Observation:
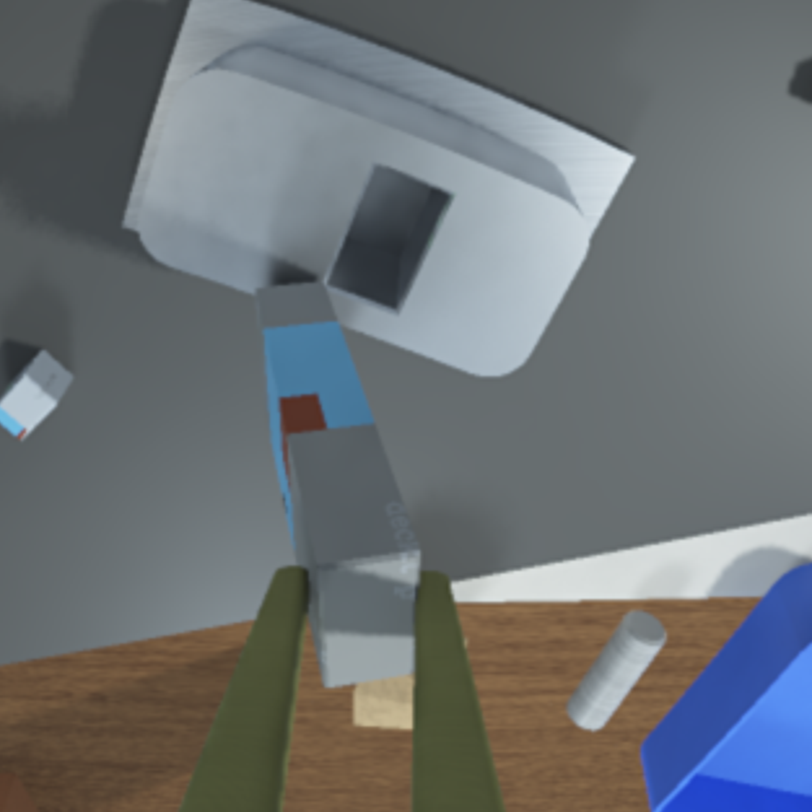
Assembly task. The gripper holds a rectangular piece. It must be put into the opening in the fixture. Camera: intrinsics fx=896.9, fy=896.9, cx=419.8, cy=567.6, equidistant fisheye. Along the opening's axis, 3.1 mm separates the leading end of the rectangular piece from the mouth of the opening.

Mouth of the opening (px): (386, 241)
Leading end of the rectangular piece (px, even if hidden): (291, 338)
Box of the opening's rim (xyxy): [325, 165, 450, 312]
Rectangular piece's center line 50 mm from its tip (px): (321, 451)
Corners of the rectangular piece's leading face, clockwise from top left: (257, 289), (320, 283), (322, 384), (264, 391)
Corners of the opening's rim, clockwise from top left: (375, 165), (450, 195), (396, 312), (325, 286)
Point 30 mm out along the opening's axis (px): (380, 288)
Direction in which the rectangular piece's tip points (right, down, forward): [-0.24, -0.69, 0.68]
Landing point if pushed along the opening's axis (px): (292, 333)
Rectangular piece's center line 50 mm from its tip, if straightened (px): (262, 443)
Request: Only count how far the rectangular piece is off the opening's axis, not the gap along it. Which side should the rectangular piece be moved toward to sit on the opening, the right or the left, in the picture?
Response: right
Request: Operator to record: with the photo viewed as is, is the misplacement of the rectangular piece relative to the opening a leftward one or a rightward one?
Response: Leftward
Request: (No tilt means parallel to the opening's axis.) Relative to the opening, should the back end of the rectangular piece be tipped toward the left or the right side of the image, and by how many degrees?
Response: Toward the left side, 15 degrees
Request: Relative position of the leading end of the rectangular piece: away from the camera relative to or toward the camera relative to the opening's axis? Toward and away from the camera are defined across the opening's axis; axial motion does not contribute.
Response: Away
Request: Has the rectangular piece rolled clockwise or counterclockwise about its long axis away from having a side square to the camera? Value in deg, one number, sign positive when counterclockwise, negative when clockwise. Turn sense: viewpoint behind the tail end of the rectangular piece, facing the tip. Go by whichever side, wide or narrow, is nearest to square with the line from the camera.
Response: -10
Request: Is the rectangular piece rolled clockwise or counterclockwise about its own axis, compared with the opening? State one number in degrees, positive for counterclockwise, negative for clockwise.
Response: 21
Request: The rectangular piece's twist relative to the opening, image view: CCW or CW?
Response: CCW
